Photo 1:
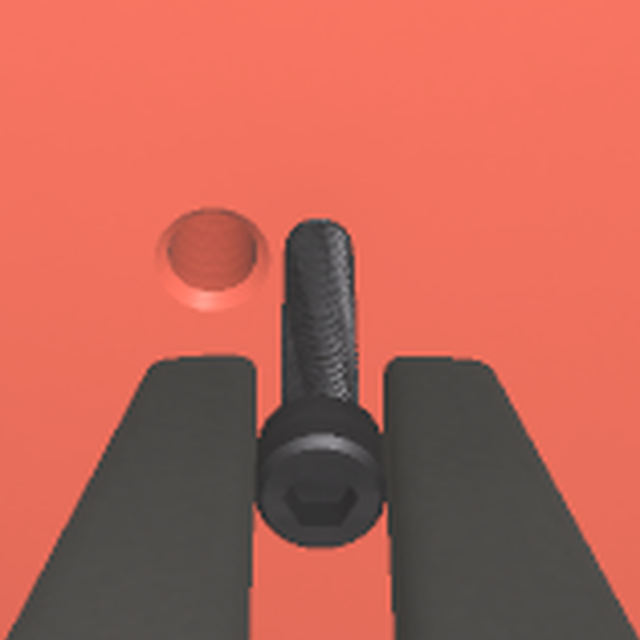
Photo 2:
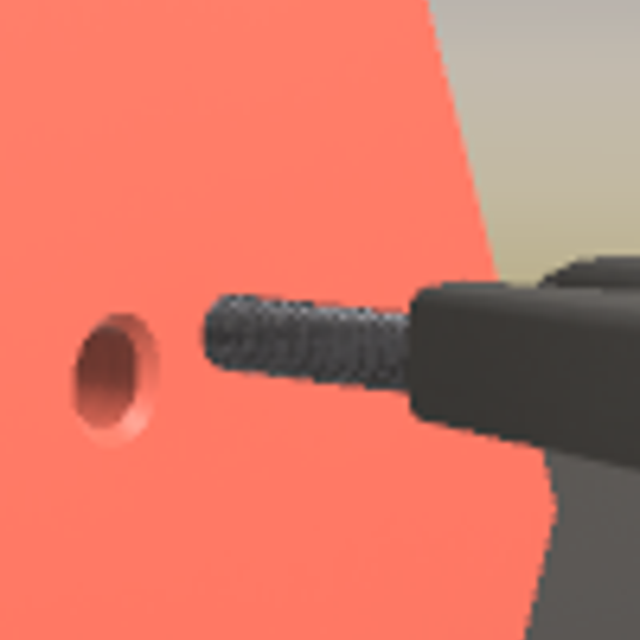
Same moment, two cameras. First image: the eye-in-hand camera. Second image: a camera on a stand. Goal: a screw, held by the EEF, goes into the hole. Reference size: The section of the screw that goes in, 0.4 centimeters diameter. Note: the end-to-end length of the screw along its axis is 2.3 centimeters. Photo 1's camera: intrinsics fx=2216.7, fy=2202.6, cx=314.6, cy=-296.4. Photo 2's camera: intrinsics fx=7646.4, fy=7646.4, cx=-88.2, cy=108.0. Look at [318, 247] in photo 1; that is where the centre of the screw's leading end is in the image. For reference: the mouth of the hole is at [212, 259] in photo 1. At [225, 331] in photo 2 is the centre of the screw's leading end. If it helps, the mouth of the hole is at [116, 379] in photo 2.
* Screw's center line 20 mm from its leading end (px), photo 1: [320, 460]
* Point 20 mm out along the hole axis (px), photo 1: [202, 476]
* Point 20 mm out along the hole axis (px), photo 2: [437, 425]
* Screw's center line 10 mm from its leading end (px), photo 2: [381, 350]
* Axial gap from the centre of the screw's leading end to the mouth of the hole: 1.9 mm
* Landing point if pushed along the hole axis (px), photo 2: [195, 327]
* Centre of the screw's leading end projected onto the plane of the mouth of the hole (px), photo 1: [317, 229]
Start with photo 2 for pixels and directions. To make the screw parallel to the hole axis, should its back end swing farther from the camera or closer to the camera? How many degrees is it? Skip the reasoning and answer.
Farther, 1°
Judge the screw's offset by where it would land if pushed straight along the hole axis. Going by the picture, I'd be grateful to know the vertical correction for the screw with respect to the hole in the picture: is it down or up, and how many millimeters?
Down, 3.1 mm
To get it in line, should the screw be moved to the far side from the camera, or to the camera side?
To the camera side, 5.5 mm.
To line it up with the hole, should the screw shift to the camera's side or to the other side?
the camera's side
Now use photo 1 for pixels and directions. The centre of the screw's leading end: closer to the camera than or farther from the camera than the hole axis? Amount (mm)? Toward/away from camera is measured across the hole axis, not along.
Closer, 1.9 mm
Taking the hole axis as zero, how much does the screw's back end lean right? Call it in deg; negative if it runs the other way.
-1
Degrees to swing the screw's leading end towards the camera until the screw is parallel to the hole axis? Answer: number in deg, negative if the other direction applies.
+1
